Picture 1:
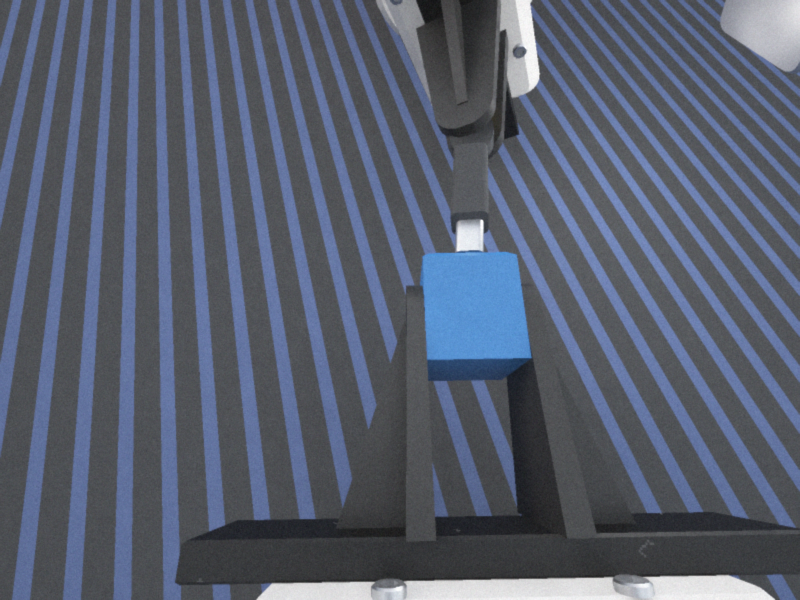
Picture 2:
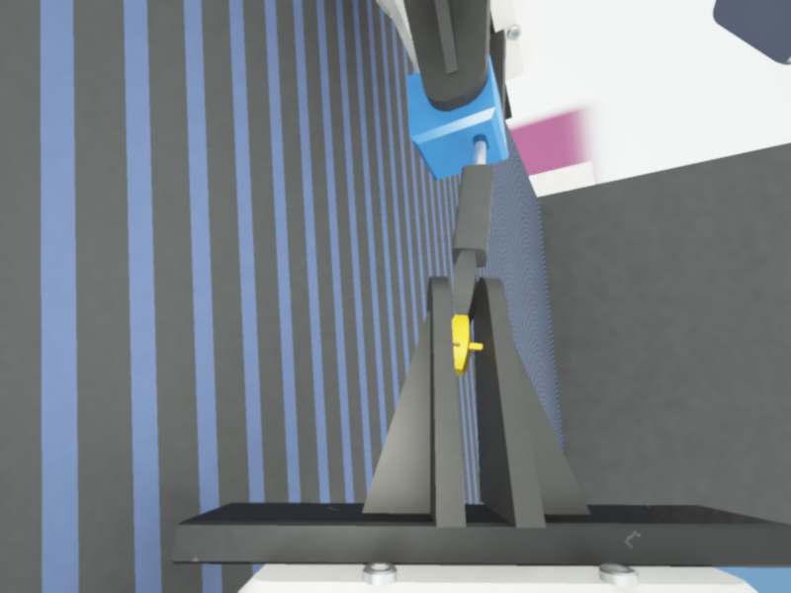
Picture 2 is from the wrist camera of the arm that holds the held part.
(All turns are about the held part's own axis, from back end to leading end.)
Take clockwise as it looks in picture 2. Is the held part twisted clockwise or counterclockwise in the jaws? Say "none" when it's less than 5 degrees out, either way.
Counterclockwise
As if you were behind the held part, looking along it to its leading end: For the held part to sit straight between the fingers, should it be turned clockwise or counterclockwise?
Clockwise
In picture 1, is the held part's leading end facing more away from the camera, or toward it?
Toward
